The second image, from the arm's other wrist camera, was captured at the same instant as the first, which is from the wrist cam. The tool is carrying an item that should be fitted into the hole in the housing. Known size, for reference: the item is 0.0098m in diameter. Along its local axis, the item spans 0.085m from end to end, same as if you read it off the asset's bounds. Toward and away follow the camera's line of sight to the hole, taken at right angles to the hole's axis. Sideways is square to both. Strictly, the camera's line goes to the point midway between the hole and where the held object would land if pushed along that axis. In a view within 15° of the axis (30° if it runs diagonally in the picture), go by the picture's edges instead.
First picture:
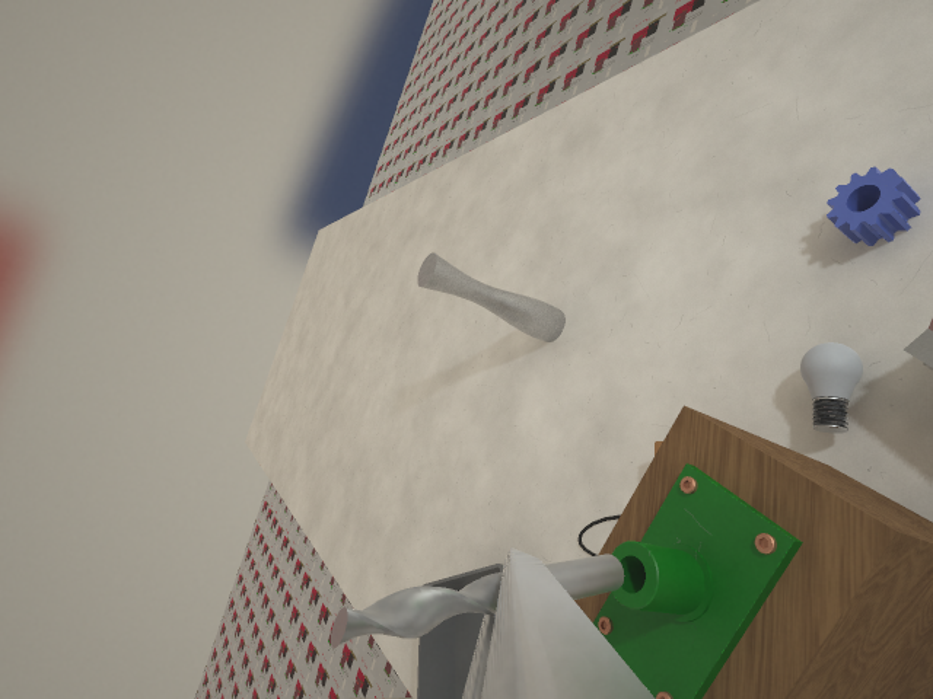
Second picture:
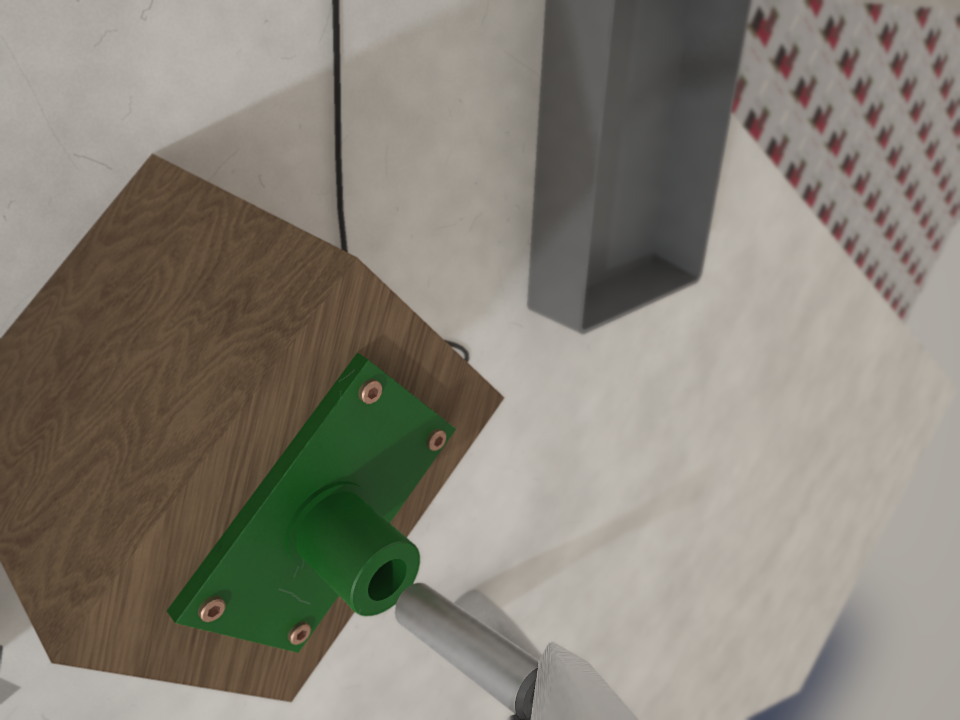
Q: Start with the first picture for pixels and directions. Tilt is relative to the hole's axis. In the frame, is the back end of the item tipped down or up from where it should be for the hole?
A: down

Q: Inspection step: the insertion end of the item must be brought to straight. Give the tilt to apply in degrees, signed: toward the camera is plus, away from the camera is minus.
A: 4°

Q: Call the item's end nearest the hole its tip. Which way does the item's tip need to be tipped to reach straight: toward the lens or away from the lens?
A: Toward the lens, by 4°.
